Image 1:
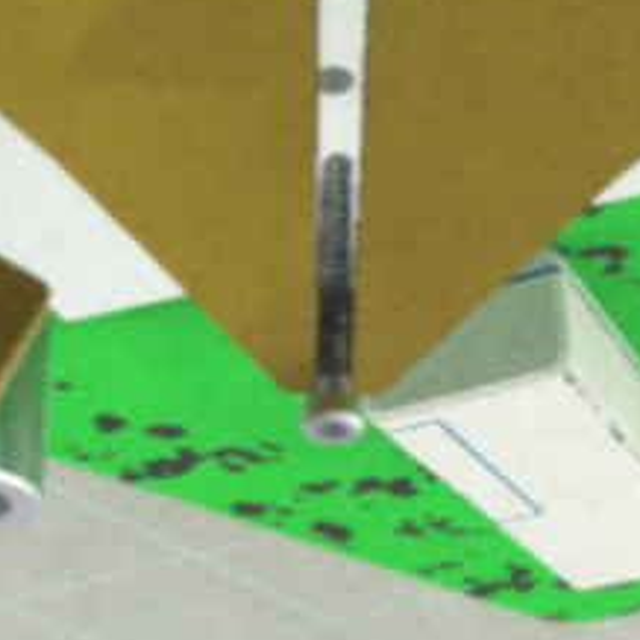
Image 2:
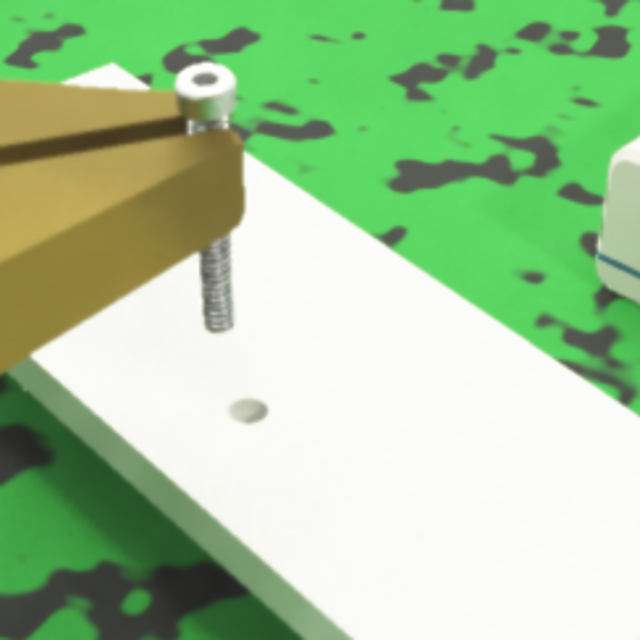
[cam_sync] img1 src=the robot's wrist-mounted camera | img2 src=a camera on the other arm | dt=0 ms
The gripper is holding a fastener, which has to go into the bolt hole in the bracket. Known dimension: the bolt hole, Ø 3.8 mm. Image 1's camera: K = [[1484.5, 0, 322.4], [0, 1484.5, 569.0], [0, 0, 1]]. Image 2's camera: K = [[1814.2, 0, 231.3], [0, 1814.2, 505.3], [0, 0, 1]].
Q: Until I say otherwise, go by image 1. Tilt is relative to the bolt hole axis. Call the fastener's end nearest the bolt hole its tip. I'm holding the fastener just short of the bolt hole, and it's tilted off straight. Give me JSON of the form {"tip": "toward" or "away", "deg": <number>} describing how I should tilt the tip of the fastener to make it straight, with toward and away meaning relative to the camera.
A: {"tip": "toward", "deg": 3}

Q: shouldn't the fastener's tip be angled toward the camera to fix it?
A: yes

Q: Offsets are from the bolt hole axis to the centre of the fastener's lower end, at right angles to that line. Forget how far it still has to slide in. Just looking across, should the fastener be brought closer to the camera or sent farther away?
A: farther away

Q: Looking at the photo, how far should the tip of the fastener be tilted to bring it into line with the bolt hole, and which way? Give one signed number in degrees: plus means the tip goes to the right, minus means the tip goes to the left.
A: -3°
